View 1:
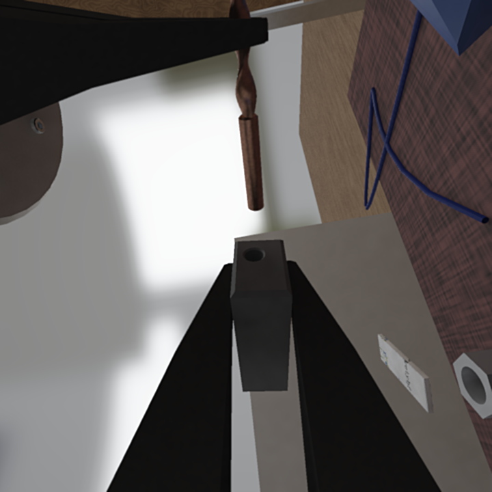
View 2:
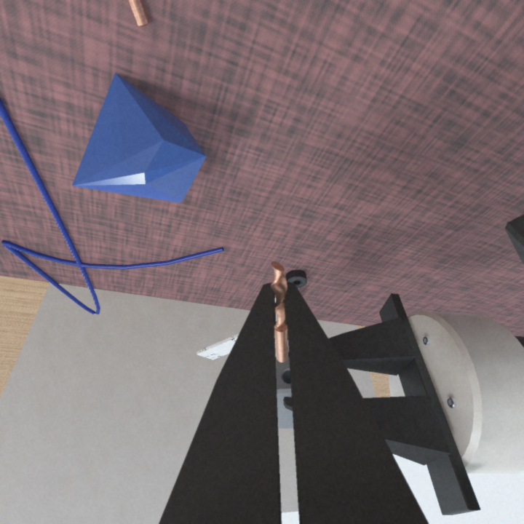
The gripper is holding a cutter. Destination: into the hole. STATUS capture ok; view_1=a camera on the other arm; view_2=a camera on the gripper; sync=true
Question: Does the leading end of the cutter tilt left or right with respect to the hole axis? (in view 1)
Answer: Right
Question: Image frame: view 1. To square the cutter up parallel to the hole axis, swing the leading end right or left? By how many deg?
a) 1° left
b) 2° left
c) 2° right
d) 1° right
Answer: b
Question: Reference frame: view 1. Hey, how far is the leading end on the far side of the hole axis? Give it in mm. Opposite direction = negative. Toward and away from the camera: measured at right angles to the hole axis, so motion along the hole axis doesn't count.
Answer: +2.2
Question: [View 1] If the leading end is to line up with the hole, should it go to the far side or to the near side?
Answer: Near side
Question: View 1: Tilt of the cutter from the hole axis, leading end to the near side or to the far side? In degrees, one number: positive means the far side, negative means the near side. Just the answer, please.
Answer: +3
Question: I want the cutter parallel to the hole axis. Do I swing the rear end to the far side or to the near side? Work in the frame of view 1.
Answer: Far side
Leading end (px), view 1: (255, 207)
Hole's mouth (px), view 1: (253, 254)
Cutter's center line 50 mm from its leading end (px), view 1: (240, 33)
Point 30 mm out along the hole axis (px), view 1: (249, 181)
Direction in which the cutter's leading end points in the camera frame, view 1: [0.10, 0.77, 0.63]
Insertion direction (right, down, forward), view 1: [0.06, 0.80, 0.59]
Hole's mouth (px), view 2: (289, 376)
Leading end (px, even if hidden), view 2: (282, 357)
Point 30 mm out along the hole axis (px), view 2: (285, 349)
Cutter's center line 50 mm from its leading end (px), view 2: (279, 299)
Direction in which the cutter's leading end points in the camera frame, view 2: [0.07, 0.66, 0.75]
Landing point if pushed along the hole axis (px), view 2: (285, 373)
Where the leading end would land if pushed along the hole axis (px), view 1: (257, 250)
